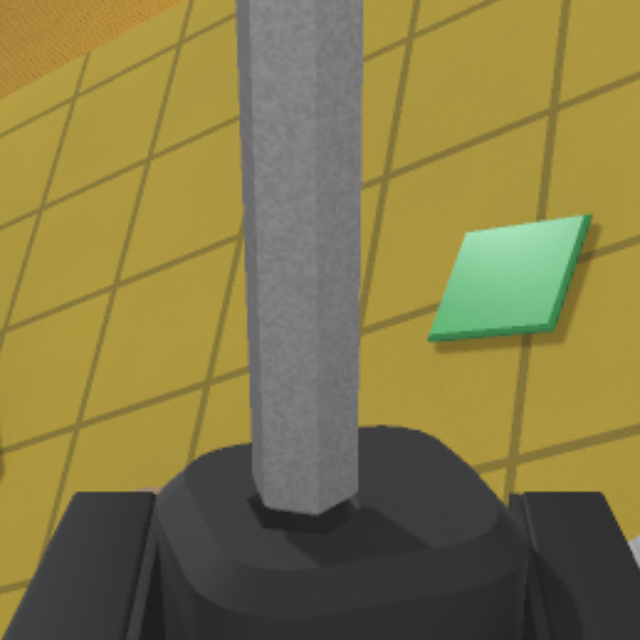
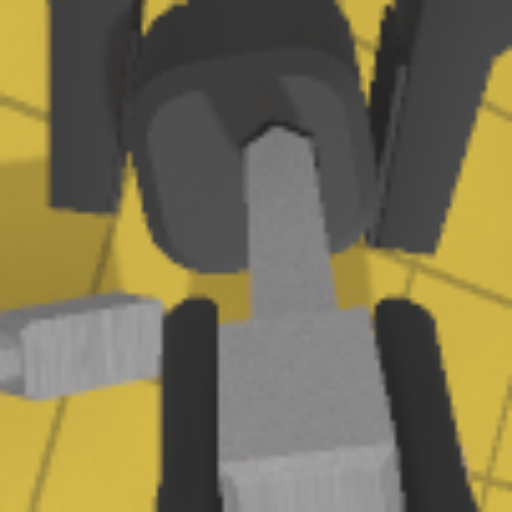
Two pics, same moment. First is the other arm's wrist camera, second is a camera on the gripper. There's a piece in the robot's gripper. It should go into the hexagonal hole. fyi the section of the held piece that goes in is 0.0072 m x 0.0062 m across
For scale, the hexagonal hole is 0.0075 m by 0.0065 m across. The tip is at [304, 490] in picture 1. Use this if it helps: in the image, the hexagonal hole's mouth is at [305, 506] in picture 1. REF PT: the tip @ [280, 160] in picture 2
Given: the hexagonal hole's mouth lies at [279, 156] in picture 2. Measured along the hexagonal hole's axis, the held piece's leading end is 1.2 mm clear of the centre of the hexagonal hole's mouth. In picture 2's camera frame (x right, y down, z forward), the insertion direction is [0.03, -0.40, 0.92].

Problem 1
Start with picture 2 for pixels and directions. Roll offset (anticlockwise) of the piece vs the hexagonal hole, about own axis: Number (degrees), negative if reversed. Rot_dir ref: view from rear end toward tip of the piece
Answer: -2.8
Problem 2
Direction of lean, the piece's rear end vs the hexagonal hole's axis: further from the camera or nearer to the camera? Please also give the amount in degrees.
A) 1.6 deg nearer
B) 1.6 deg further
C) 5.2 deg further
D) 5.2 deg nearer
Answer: D
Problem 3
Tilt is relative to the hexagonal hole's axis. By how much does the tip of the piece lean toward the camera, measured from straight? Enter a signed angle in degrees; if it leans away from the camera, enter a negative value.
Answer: -5.2°
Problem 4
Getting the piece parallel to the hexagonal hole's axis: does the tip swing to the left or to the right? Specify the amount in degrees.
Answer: right, 0.7 deg
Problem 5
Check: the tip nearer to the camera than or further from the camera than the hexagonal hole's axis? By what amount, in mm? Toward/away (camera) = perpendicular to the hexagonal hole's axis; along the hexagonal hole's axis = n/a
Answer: 0 mm
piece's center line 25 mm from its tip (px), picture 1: [300, 116]
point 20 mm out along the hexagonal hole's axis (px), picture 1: [300, 209]
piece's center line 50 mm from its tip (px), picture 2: [301, 381]
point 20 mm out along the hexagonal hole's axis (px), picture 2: [284, 246]
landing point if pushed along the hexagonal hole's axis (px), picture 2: [279, 155]
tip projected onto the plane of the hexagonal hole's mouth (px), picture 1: [305, 506]
